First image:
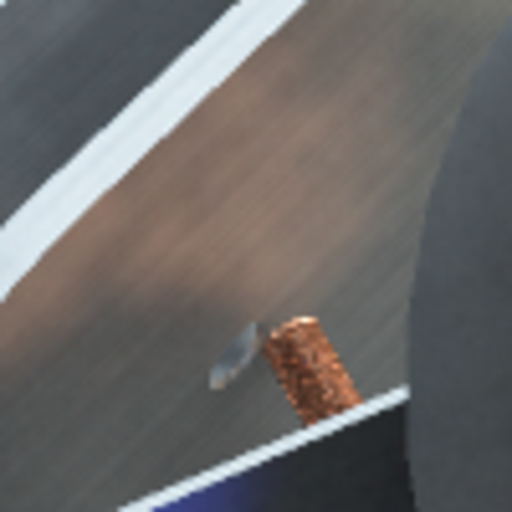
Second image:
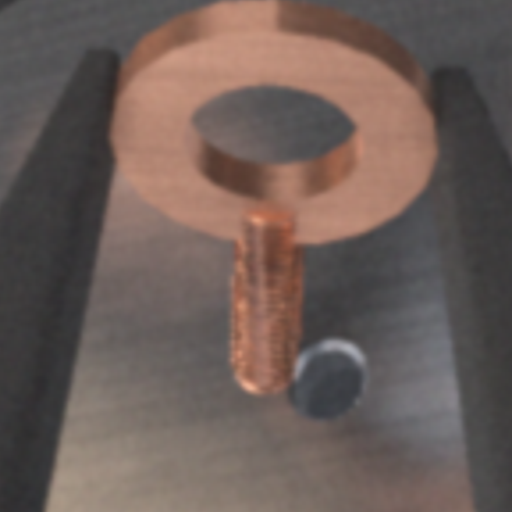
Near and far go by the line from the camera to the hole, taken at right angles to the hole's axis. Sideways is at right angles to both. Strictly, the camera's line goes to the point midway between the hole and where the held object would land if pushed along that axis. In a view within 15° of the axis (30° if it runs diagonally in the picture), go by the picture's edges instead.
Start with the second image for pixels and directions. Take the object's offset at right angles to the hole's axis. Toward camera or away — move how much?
4 mm toward the camera.

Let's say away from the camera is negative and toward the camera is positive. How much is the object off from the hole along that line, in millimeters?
-4 mm

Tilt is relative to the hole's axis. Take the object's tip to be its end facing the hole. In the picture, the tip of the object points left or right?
left

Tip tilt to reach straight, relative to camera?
11° toward the camera.

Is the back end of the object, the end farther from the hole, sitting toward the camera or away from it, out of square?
Toward the camera

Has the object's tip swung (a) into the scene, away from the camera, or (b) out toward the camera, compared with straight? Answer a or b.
a

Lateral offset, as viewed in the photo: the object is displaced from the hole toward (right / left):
Left

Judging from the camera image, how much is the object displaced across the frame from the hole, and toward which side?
4 mm toward the left

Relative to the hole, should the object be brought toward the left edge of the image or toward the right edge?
It should be brought toward the right edge.
